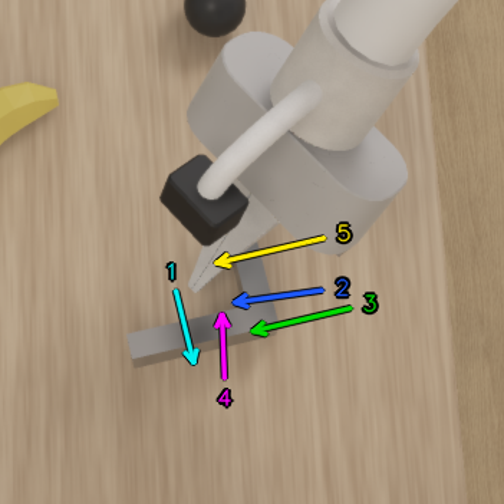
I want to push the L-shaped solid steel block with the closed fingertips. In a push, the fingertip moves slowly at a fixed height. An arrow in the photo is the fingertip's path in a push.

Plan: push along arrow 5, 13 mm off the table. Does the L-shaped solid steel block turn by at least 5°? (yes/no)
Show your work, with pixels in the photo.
The push goes from [323, 238] to [217, 262].
In the photo, it goes mostly left.
The center of mass is at [220, 304].
The push's line passes above the center of mass.
Pushing left, above the center of mass, turns it counterclockwise.
Answer: yes
